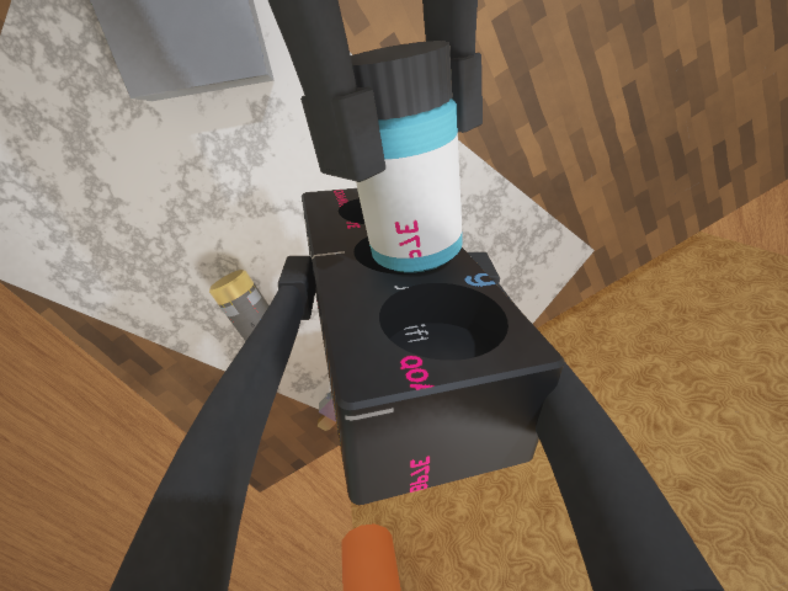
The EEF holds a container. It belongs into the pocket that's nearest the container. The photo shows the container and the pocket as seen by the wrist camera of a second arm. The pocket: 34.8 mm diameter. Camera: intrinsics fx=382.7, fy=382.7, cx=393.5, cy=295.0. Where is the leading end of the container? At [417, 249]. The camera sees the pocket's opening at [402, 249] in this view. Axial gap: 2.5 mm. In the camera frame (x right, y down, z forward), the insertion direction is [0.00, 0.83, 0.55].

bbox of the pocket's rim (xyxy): [353, 230, 450, 274]
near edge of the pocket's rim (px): [400, 274]
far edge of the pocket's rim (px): [403, 230]
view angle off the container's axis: 58°
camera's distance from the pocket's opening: 13.9 cm
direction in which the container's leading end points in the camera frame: [0.15, 0.77, 0.62]
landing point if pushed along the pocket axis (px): [416, 256]
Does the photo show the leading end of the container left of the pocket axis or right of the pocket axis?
right
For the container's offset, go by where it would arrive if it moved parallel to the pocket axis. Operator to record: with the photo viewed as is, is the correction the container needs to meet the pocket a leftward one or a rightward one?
Leftward
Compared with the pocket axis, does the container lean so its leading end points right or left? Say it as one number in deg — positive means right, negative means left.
8
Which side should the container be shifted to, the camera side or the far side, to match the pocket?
The far side, 4 mm.
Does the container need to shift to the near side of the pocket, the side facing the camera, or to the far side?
far
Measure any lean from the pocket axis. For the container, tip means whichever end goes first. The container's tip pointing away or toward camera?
away
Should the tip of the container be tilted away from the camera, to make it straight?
No
